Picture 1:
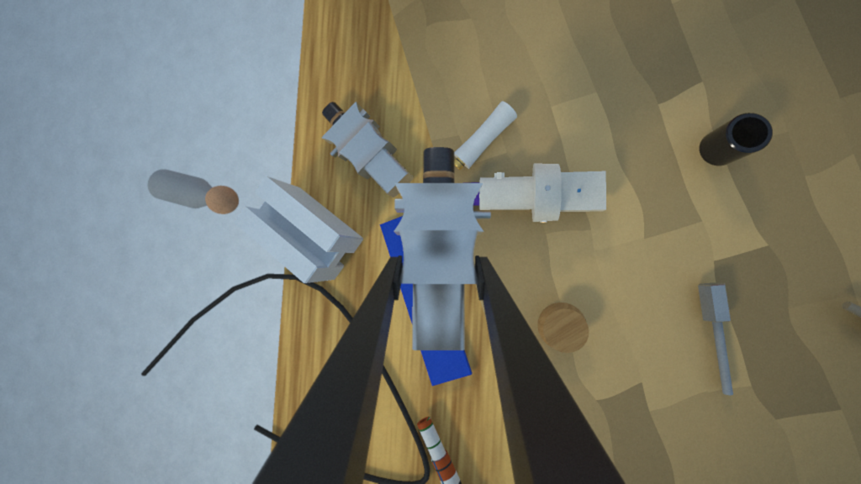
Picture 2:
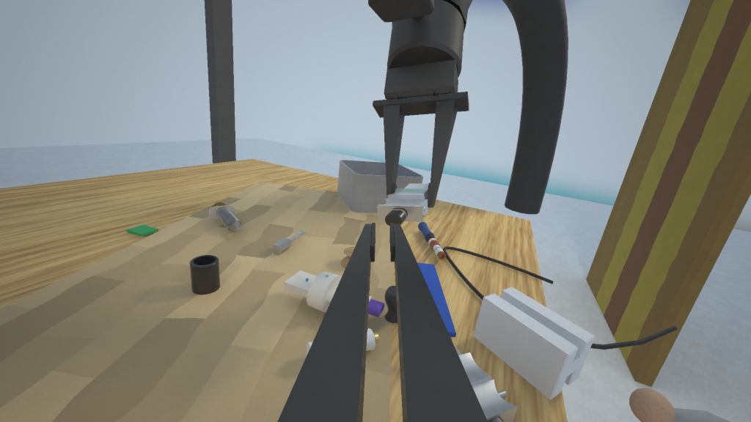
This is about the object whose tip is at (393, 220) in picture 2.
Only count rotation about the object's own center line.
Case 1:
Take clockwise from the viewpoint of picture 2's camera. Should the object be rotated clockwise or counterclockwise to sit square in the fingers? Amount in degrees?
0°
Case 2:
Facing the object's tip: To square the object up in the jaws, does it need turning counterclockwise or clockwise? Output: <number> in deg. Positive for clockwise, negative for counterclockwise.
0
